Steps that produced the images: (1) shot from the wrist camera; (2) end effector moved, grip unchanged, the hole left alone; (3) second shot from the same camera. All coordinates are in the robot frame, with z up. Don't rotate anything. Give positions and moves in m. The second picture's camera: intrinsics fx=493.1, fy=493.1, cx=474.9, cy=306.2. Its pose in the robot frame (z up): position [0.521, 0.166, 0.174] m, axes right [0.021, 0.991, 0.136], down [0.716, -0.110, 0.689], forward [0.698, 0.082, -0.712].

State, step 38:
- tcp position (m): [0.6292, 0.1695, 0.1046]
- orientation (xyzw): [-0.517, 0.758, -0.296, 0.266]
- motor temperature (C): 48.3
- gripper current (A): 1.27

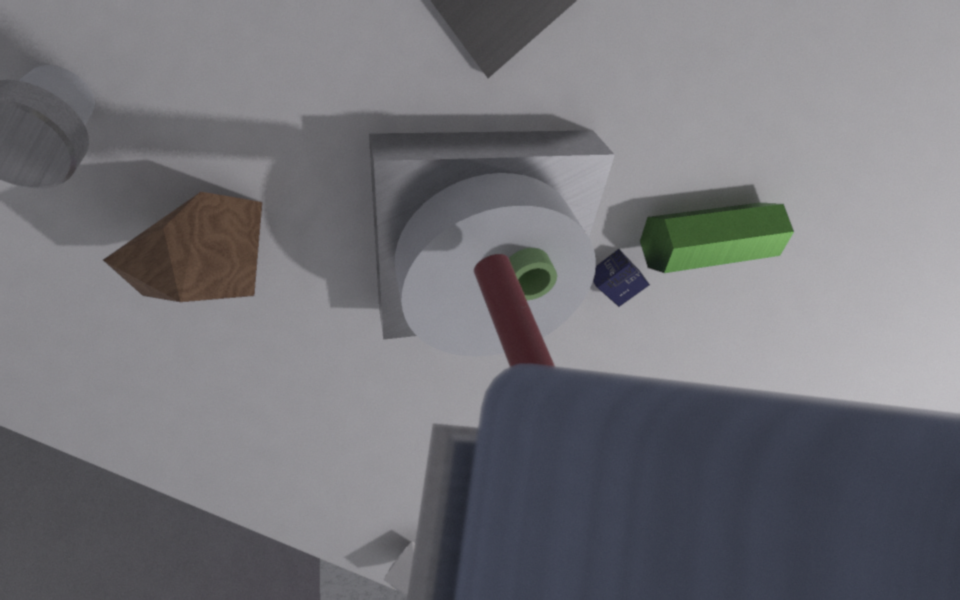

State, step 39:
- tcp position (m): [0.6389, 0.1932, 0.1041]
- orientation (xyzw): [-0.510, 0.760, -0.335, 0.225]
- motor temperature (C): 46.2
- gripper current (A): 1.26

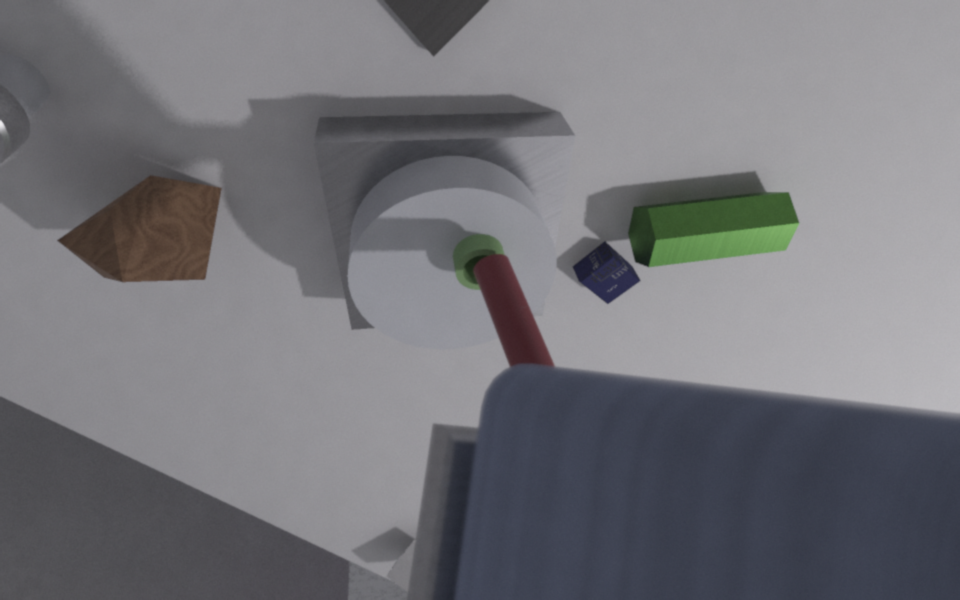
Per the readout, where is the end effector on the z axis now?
0.1041
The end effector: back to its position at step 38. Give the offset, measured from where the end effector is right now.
[-0.0097, -0.0237, 0.0005]
